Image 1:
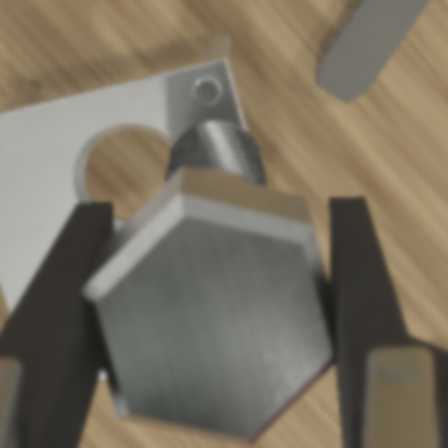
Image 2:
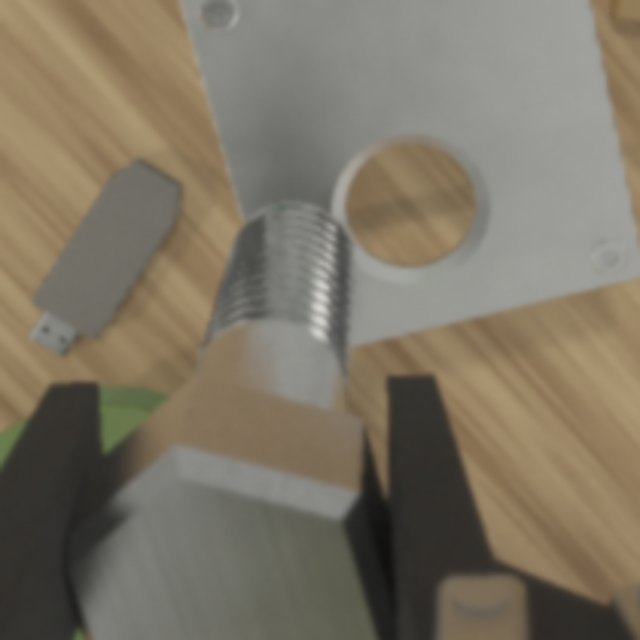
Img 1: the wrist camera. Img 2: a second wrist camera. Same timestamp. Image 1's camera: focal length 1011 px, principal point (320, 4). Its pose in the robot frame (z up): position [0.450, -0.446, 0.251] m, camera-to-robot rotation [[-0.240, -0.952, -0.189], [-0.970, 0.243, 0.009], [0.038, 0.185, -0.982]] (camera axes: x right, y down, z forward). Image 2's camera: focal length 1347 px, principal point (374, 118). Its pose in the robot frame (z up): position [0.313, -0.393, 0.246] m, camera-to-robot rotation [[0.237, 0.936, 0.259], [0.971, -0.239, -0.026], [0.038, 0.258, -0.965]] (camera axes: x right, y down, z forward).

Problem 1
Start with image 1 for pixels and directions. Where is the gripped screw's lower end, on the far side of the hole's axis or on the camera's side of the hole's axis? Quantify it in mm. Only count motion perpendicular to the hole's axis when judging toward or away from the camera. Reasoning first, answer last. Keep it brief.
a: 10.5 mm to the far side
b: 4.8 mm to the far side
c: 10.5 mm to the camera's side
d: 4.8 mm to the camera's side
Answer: Image 1: tip at (215, 166), hole at (131, 179)
Image 2: tip at (294, 258), hole at (411, 210)
Let g be the gap along the axis, d the offset away from image 1's camera, and s the offset to the right in image 1
s ≈ 15.9 mm
In image 1 it looks -8.5 mm out along the axis: 0.37 g + 0.92 d - 0.09 s = -8.5
In image 2 it looks 3.8 mm out along the axis: 0.33 g - 0.83 d - 0.45 s = 3.8
Solving: g = 6.9 mm, d = -10.5 mm
Final answer: c

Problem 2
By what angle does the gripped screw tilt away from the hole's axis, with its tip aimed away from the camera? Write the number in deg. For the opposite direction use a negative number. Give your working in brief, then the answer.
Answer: If it were straight, the gripped screw would be seen about 20° from end-on
It's seen about 15° from end-on
Its back end leans 20 - 15 = 5° towards the camera, so its tip points away from the camera
Final answer: 5

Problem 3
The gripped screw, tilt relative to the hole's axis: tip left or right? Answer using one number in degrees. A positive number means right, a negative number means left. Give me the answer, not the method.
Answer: -2
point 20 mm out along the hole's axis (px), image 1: (116, 215)
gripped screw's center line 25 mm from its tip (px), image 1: (215, 202)
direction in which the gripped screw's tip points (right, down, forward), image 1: [-0.10, -0.11, 0.99]
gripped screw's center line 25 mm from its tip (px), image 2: (278, 338)
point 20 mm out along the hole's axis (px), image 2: (420, 255)
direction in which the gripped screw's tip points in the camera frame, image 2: [0.03, -0.33, 0.94]
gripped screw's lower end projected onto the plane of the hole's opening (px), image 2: (295, 242)
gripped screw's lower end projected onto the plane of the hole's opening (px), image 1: (217, 154)

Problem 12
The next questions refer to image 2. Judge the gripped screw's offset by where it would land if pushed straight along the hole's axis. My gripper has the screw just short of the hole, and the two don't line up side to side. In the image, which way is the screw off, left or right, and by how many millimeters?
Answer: Left, 18.6 mm

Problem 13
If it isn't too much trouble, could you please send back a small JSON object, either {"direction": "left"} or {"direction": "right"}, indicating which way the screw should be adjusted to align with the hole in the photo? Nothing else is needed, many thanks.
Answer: {"direction": "right"}
